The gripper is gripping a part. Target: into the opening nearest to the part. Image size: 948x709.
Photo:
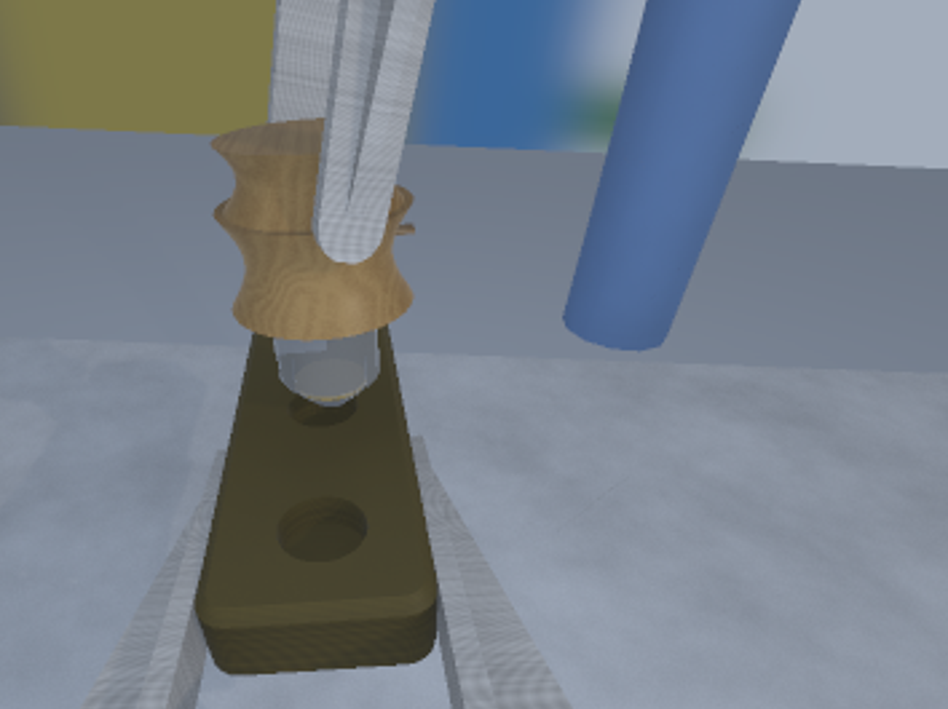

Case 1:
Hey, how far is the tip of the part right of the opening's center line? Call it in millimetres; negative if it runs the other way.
2
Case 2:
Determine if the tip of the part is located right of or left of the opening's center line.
right
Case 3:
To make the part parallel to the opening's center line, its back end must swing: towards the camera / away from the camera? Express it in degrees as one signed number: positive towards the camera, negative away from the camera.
0
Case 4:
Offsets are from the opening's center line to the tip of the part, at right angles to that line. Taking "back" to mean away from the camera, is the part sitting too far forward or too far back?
too far forward
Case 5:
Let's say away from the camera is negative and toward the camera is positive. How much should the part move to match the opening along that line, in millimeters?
-3 mm
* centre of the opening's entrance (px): (322, 406)
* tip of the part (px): (332, 399)
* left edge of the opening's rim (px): (287, 409)
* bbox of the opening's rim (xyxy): [287, 387, 357, 426]
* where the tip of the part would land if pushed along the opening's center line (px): (333, 412)
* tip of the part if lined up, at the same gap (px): (321, 393)
